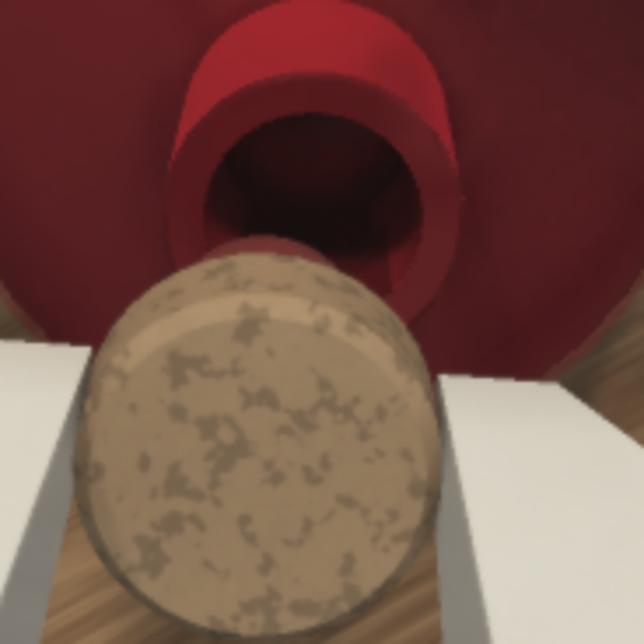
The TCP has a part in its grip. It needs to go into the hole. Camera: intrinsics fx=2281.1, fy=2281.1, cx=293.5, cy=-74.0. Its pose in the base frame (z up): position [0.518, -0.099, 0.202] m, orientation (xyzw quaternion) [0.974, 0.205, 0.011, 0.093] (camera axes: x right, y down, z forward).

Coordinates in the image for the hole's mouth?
(312, 219)
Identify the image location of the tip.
(263, 328)
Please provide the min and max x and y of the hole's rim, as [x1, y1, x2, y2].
[202, 113, 422, 323]
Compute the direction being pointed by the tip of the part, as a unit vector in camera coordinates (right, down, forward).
[0.00, -0.18, 0.98]
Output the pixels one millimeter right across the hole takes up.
14.4
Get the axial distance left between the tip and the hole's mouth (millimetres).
10 mm
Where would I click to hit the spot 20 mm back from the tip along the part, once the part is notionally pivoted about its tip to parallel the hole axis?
(253, 454)
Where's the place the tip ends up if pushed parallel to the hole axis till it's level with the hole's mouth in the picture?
(267, 276)
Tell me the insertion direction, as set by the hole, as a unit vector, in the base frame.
[0.00, 0.00, -1.00]
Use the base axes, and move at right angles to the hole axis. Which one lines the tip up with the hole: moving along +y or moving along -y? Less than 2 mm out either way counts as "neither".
+y
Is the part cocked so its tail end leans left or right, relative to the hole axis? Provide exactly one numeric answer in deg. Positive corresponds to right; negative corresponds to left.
1
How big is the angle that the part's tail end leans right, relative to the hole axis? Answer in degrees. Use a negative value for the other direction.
1
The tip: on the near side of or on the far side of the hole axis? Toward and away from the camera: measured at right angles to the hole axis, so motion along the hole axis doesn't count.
Far side
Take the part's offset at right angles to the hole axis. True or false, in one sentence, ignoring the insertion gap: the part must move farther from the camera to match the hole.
False, it must not move farther from the camera.
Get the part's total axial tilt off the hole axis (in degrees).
1 degree
